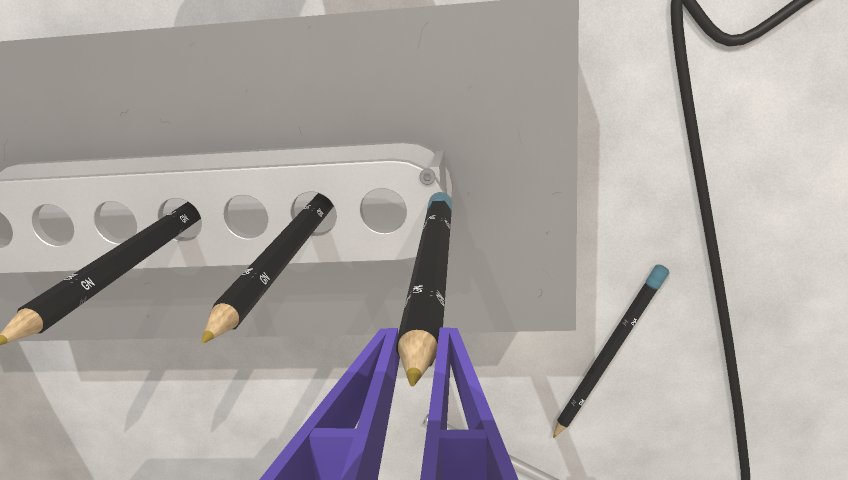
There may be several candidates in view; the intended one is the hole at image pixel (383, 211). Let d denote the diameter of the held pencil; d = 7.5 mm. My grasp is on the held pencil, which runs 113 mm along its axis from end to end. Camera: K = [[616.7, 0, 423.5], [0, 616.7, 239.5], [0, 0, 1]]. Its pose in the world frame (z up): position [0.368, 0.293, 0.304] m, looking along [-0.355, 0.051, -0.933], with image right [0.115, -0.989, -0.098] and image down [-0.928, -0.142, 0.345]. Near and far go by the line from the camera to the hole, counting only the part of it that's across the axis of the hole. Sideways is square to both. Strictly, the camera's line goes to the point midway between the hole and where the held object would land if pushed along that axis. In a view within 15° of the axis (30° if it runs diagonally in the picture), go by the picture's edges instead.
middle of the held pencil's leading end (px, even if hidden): [440, 202]
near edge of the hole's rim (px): [390, 190]
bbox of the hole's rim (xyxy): [360, 188, 406, 233]
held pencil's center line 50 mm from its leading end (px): [433, 250]
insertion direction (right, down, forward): [0.10, -0.35, 0.93]
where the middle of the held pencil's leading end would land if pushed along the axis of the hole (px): [441, 200]
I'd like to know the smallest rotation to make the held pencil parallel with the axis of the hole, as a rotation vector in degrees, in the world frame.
[-2, -4, 0]
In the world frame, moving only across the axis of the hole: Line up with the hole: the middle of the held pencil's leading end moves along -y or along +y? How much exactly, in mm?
+y, 18.4 mm
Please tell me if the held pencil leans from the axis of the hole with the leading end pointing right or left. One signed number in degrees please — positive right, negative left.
-1
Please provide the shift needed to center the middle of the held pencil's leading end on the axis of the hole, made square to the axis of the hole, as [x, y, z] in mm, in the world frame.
[-6.6, 18.4, 0.0]
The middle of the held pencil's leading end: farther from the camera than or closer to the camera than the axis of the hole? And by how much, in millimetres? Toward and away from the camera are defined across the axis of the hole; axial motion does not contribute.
closer, 11.0 mm
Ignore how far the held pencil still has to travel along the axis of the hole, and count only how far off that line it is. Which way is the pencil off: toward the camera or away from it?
Toward the camera, 11.0 mm.
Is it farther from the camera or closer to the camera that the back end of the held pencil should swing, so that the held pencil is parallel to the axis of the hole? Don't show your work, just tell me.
farther
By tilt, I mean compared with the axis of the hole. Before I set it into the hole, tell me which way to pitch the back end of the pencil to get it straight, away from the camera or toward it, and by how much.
Away from the camera by 4°
